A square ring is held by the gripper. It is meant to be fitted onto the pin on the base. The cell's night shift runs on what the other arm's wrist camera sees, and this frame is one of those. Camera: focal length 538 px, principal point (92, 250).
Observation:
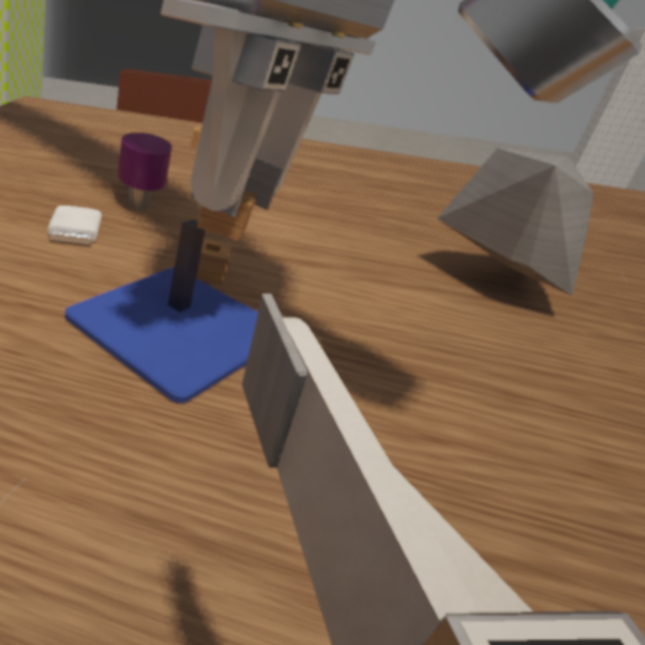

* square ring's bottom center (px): (221, 227)
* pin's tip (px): (194, 223)
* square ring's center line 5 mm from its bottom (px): (224, 217)
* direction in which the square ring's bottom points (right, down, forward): [-0.19, 0.88, 0.43]
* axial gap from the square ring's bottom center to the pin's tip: 1.4 mm
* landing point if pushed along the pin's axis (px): (221, 230)
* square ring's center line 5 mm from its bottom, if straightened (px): (223, 217)
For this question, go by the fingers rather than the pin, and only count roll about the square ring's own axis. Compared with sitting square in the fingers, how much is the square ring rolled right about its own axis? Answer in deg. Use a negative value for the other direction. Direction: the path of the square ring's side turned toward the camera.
25
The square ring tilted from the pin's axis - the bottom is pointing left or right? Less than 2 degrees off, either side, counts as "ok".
left
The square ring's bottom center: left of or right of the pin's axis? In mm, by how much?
right, 12.5 mm
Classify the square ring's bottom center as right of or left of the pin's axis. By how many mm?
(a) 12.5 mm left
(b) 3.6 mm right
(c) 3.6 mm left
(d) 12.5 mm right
d
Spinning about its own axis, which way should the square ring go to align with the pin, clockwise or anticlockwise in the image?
It should go clockwise.
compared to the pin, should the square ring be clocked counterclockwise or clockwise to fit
clockwise
